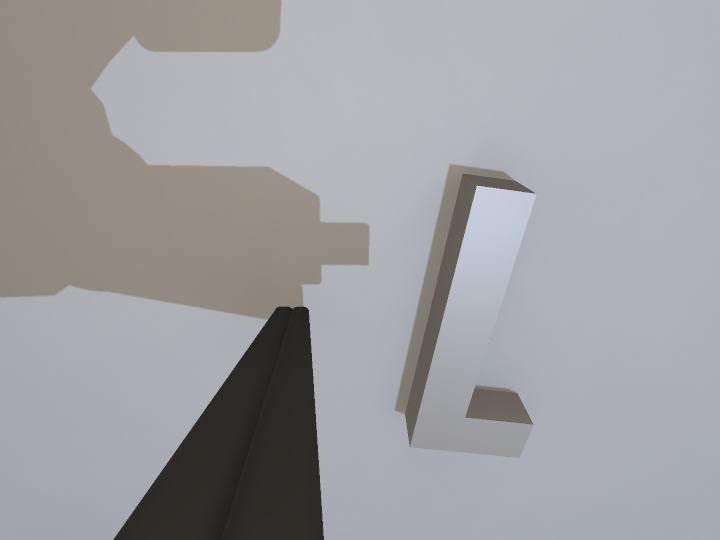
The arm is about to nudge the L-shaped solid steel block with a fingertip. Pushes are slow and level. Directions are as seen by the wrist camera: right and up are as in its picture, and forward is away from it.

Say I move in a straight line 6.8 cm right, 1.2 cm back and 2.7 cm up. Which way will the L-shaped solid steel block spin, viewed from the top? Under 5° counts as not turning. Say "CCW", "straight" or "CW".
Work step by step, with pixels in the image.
The push goes from [294, 323] to [557, 221].
In the image, it goes mostly right.
The center of mass is at [464, 347].
The push's line passes above the center of mass.
Pushing right, above the center of mass, turns it clockwise.
Answer: CW
